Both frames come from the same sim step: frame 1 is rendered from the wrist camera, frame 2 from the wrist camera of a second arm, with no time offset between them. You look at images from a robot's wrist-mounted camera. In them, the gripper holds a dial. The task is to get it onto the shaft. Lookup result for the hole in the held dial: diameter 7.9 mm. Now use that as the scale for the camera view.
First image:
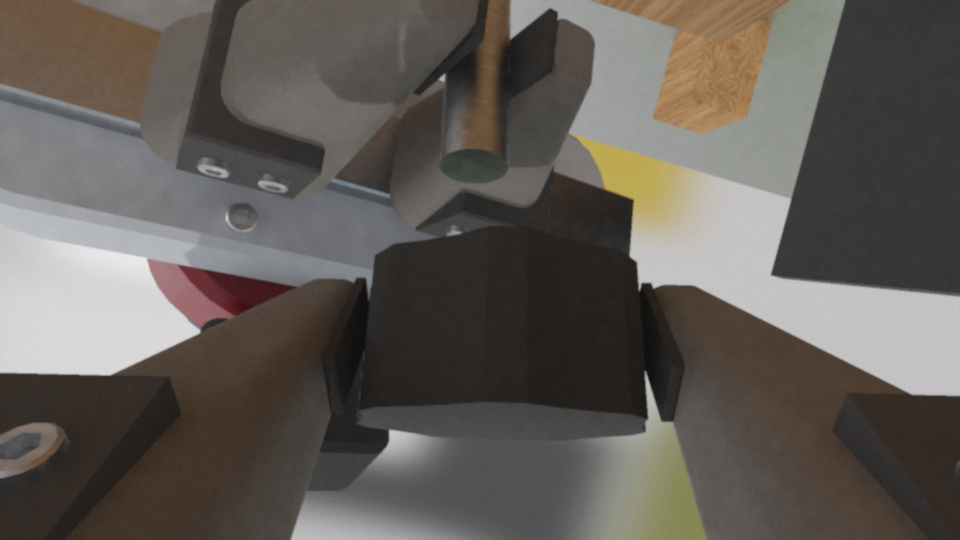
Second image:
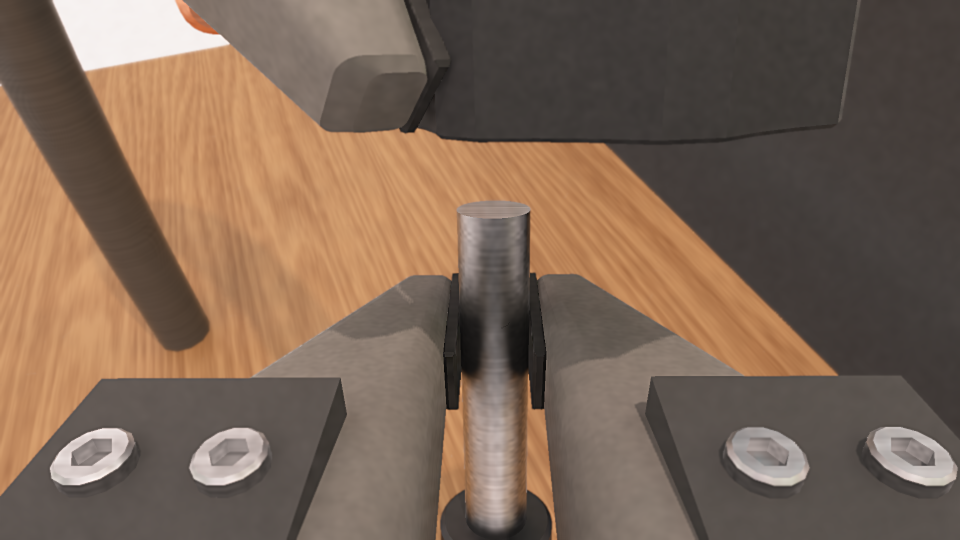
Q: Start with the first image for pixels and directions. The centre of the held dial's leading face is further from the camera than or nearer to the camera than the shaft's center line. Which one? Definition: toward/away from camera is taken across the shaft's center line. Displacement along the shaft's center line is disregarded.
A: further

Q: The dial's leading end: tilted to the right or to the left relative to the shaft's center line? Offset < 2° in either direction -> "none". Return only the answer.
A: none

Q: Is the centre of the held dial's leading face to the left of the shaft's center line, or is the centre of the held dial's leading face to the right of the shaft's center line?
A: right

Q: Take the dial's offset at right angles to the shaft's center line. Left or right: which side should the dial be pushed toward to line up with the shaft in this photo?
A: left

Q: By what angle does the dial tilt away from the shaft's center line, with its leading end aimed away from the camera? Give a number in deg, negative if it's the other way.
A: 1.5
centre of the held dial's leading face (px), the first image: (503, 284)
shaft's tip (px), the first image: (473, 167)
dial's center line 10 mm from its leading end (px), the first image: (501, 364)
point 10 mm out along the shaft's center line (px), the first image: (470, 251)
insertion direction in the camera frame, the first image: [0.03, -0.94, 0.34]
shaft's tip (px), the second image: (493, 208)
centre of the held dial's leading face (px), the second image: (606, 120)
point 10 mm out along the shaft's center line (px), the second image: (492, 108)
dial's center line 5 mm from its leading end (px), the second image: (608, 57)
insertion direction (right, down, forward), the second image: [0.02, 0.94, 0.34]
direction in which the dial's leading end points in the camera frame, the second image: [0.03, 0.95, 0.32]
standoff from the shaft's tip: 9.5 mm
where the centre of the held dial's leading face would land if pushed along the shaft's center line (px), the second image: (600, 230)
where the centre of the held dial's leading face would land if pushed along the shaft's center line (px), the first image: (504, 214)

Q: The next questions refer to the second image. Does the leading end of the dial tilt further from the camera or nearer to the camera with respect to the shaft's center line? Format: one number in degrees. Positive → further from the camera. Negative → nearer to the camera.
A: -1.1

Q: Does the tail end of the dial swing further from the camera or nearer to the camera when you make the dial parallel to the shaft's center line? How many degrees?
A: 1.1° nearer
